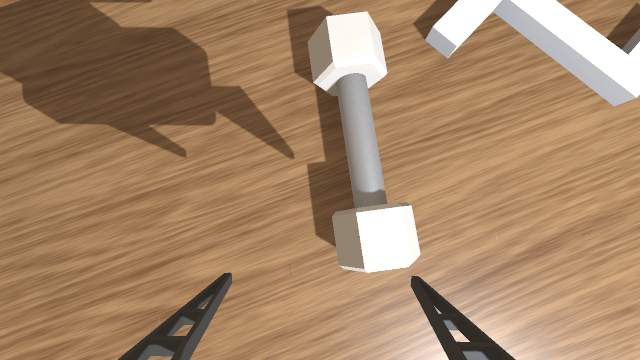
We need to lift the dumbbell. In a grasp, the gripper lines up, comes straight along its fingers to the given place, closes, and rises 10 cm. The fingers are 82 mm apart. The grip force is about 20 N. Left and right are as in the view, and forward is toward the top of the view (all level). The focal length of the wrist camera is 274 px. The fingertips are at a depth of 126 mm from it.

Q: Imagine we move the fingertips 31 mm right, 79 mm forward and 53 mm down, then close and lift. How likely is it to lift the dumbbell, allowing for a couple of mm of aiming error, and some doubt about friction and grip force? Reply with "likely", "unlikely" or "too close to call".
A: unlikely

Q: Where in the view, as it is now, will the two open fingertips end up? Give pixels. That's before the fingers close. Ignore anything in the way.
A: (306, 143) and (425, 144)

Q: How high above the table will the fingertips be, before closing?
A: 46 mm

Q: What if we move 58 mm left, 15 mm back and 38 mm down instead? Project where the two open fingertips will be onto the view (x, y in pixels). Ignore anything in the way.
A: (152, 290) and (291, 292)

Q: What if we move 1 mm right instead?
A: (234, 277) and (413, 281)

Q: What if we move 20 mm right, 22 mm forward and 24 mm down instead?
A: (282, 227) and (430, 230)

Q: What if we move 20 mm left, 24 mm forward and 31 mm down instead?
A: (217, 223) and (357, 225)

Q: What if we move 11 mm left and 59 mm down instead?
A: (243, 259) and (365, 261)

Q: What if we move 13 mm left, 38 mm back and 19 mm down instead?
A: (215, 347) and (376, 350)

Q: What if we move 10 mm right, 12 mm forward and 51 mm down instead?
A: (273, 242) and (400, 244)

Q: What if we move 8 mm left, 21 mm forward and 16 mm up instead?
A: (201, 232) and (401, 236)
